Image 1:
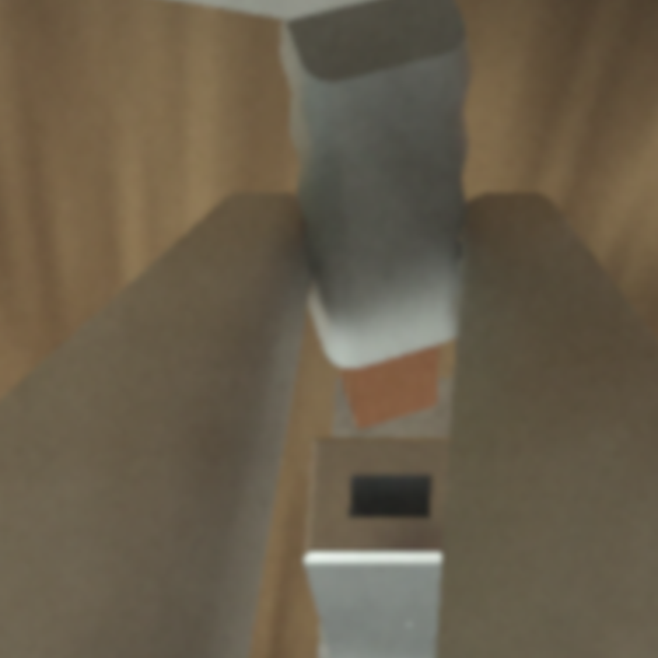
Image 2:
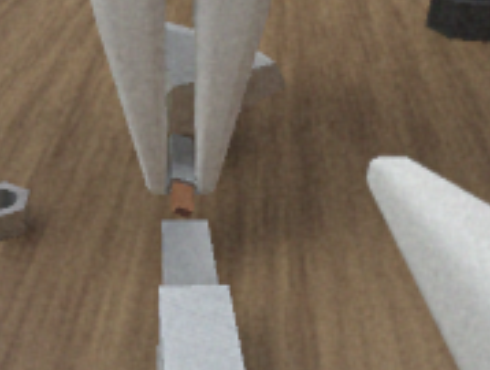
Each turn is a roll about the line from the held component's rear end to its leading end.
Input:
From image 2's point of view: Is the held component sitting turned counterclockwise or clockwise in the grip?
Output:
clockwise
